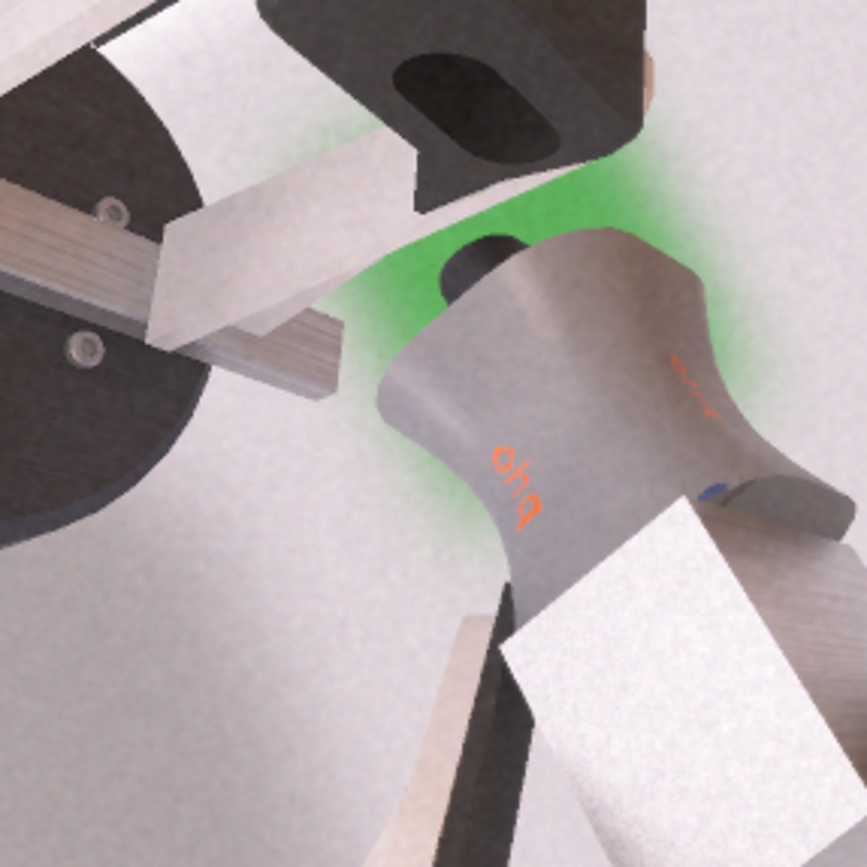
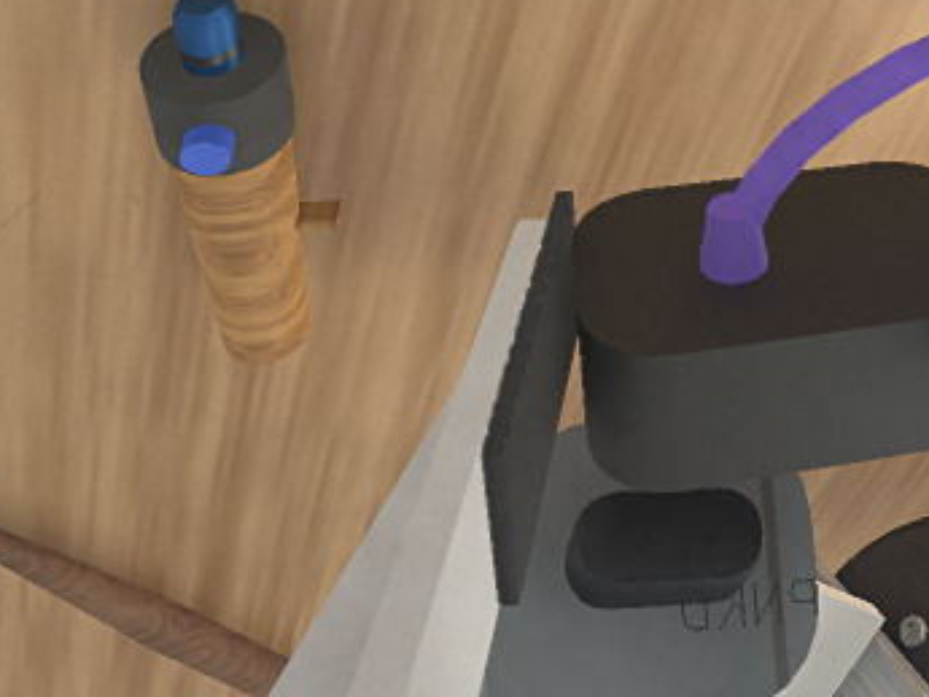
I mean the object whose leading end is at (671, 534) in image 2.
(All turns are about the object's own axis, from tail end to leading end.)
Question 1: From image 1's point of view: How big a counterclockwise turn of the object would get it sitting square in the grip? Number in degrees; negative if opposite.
-28

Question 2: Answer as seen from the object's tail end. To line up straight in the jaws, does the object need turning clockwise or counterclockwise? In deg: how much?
28 degrees clockwise

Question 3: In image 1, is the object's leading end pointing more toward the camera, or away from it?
away

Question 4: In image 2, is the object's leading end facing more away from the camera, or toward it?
toward

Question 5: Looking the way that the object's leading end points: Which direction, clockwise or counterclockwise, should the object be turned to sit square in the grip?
clockwise
